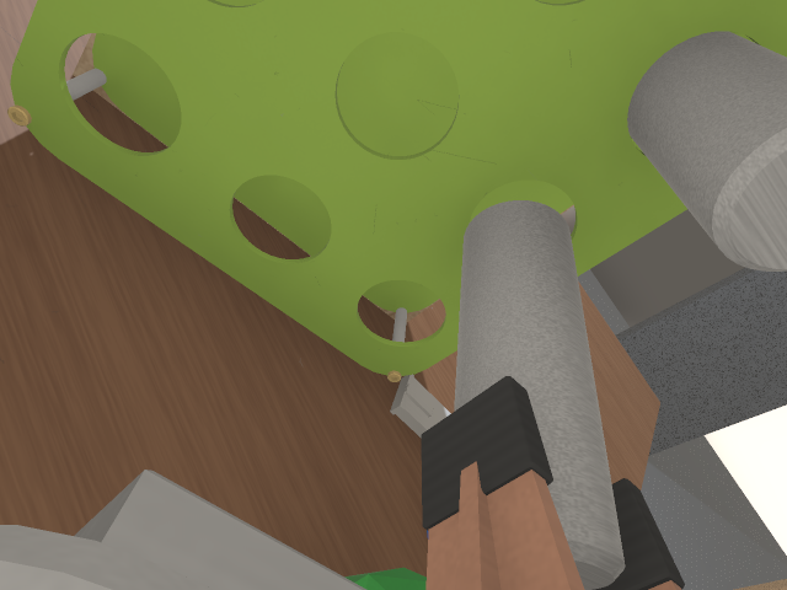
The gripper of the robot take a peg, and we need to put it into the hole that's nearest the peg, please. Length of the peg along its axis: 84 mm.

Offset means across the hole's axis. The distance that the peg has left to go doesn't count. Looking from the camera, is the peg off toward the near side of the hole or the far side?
Far side
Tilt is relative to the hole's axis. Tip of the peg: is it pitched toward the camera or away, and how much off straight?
Toward, 8°
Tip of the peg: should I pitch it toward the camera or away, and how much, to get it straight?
Away, 8°
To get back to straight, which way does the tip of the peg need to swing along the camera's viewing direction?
Away from the camera
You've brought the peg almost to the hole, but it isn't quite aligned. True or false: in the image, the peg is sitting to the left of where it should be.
True
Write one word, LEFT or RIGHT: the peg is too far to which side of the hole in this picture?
LEFT
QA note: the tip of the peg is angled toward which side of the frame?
Right
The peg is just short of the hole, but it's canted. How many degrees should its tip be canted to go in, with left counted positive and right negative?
+6°
